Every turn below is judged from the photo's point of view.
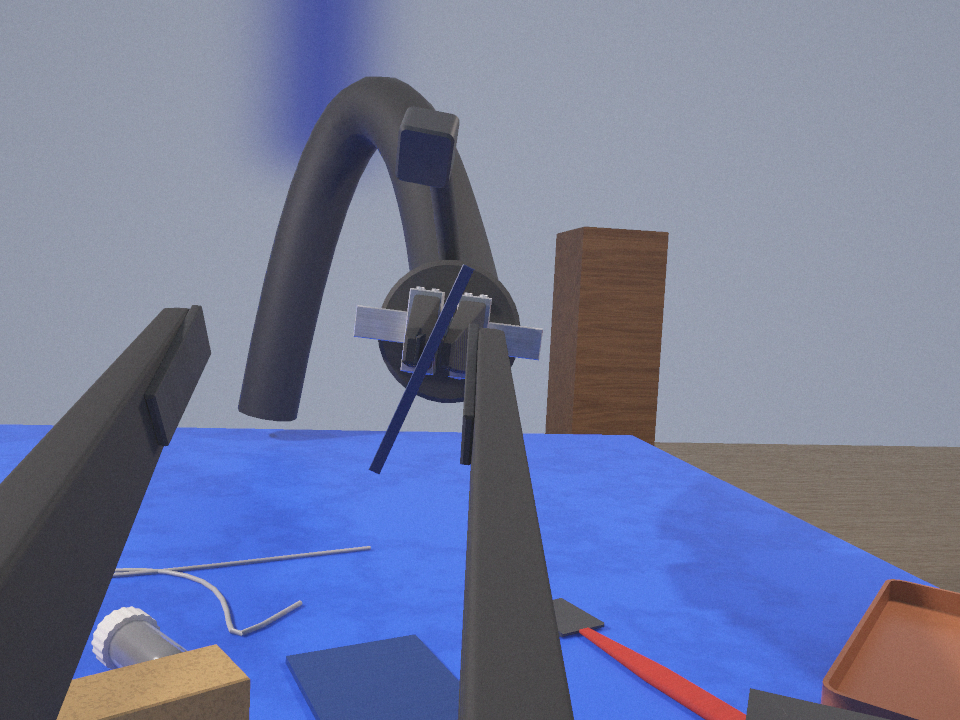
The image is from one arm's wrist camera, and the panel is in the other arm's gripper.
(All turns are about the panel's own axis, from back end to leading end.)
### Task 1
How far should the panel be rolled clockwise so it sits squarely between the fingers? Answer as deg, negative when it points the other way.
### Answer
-18
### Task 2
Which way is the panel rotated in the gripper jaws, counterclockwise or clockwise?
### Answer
Clockwise
